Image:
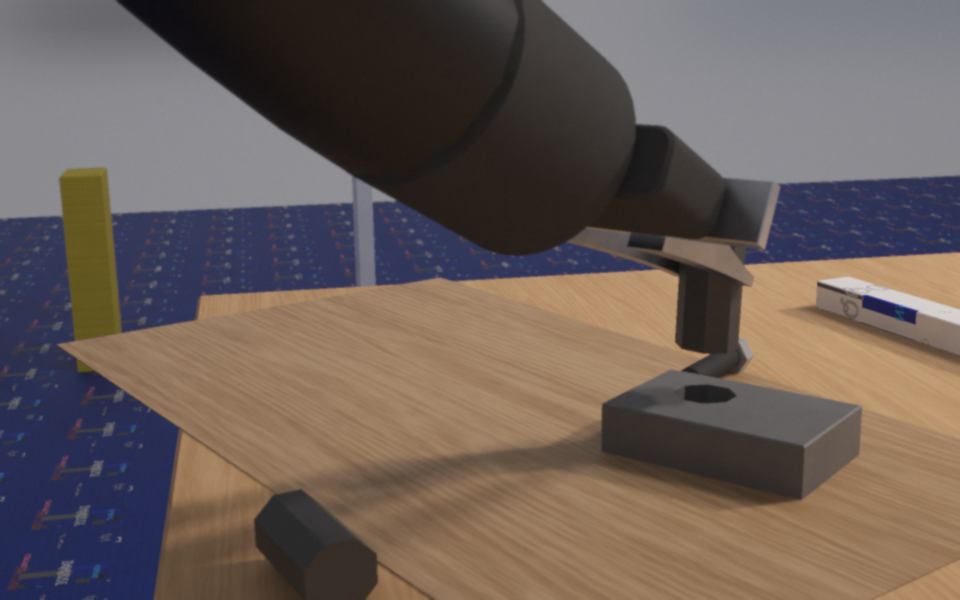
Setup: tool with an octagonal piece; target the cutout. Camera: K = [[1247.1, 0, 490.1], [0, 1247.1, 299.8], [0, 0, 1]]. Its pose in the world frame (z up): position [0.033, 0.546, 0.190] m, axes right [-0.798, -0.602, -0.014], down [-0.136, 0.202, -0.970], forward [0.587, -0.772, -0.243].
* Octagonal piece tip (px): (706, 345)
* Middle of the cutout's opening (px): (705, 393)
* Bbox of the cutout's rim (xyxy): [674, 384, 735, 403]
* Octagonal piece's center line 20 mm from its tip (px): (709, 298)
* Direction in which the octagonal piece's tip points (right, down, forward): [-0.02, 0.97, 0.26]
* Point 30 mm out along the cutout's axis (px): (707, 325)
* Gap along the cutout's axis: 22 mm
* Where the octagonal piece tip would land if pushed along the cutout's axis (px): (704, 393)
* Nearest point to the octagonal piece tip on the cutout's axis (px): (706, 344)
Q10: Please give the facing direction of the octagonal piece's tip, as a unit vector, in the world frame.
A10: [0.04, 0.01, -1.00]
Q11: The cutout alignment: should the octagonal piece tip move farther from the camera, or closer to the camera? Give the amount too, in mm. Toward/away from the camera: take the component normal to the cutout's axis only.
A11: 0 mm
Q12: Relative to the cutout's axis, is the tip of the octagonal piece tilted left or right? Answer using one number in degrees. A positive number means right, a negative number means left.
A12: -2
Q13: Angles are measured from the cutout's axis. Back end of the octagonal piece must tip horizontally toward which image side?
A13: Left
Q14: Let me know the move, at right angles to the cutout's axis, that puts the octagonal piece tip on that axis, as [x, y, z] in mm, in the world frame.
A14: [-0.1, -0.1, 0.0]
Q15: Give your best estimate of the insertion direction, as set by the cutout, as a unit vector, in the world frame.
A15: [0.00, 0.00, -1.00]
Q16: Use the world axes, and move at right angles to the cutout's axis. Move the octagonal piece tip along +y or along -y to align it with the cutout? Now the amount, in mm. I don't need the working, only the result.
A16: 0 mm
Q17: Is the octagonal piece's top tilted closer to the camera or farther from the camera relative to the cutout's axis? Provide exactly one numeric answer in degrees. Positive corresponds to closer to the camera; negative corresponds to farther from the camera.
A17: 0
